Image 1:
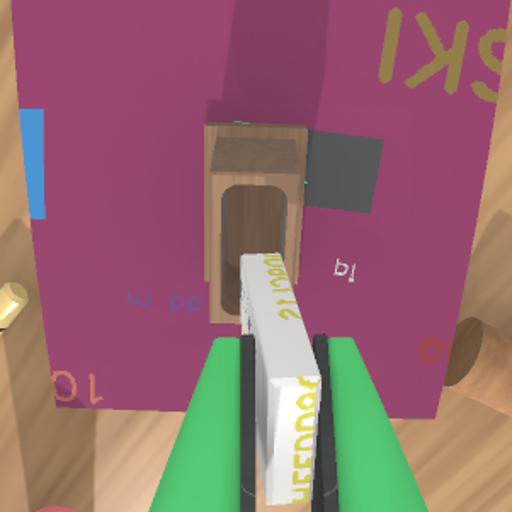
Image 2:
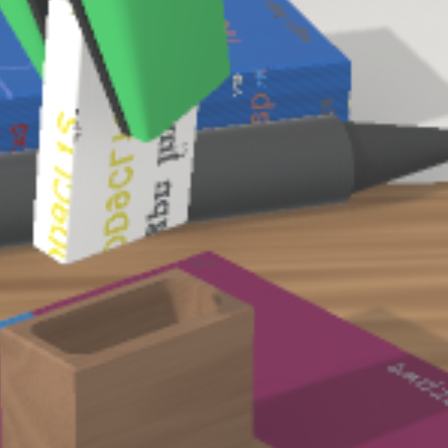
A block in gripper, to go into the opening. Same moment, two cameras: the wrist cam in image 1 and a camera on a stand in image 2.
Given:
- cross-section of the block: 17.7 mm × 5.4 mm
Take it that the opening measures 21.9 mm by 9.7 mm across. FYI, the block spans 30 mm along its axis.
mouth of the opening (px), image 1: (252, 253)
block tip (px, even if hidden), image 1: (259, 309)
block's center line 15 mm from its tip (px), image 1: (274, 370)
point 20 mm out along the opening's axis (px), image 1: (251, 321)
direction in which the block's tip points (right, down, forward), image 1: [-0.10, -0.58, 0.81]
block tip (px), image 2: (110, 236)
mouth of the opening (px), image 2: (127, 315)
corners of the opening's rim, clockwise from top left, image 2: (20, 328), (175, 274), (232, 303), (77, 359)
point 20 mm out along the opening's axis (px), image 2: (126, 148)
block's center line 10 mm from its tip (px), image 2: (117, 155)
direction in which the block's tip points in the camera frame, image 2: [-0.17, 0.81, 0.56]
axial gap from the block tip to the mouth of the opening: 1.1 cm
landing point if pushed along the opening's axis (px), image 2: (111, 327)
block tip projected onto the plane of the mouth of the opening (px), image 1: (259, 273)
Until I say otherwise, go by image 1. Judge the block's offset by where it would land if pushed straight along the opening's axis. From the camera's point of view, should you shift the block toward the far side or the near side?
The near side
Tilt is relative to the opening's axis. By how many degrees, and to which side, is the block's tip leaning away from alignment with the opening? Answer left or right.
7 degrees, left
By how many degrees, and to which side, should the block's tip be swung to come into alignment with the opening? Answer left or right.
7 degrees, right
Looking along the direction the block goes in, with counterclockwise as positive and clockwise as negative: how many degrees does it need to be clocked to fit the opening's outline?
-2°
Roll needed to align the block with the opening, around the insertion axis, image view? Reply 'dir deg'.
cw 2
